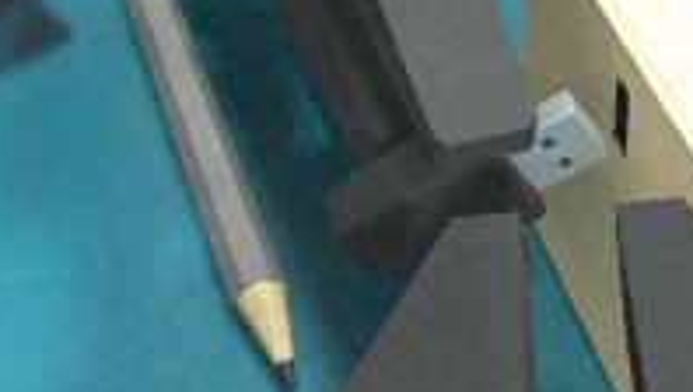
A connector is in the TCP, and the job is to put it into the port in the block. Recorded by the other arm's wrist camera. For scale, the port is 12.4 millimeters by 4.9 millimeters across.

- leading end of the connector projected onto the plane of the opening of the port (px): (624, 114)
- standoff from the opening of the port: 5.5 mm
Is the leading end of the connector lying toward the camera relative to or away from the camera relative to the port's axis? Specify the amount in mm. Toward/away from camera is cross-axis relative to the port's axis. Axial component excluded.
toward, 1.3 mm
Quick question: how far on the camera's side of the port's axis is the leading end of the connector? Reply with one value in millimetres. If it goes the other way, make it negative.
1.3
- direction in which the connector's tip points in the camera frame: [0.86, -0.46, -0.24]
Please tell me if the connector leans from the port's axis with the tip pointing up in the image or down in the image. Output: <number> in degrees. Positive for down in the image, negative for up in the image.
-13
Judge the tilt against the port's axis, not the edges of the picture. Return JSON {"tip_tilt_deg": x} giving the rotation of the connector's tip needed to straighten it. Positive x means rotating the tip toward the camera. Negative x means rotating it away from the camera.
{"tip_tilt_deg": -29}
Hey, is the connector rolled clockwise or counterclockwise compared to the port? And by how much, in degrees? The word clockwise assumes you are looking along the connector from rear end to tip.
0°
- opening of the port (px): (621, 116)
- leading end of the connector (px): (588, 123)
